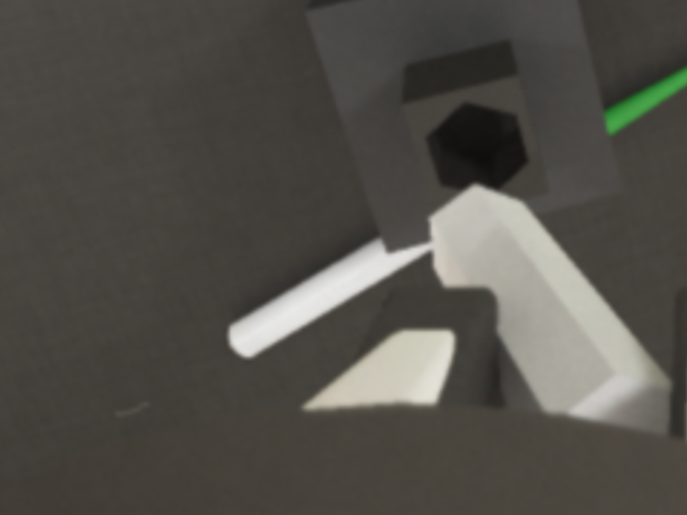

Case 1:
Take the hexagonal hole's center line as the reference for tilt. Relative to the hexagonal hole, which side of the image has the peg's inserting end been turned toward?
Left
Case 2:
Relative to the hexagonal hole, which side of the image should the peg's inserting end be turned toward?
Right
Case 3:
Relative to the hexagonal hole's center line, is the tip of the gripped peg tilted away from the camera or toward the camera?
Away
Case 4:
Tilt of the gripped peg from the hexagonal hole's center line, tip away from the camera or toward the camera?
Away
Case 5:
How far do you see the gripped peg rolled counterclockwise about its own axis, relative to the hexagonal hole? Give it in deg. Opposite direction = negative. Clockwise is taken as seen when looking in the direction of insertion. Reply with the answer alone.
-11
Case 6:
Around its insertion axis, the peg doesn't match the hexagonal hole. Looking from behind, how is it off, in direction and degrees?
Clockwise by 11°
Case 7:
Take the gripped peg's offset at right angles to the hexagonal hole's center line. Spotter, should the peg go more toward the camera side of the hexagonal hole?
Yes
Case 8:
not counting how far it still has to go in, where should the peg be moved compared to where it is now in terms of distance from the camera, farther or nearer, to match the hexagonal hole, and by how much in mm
nearer, 6.1 mm
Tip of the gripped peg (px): (478, 234)
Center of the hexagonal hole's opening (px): (477, 150)
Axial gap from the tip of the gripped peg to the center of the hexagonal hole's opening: 12.7 mm
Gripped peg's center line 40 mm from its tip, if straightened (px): (495, 422)
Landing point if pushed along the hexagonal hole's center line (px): (475, 194)
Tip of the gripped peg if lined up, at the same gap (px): (481, 186)
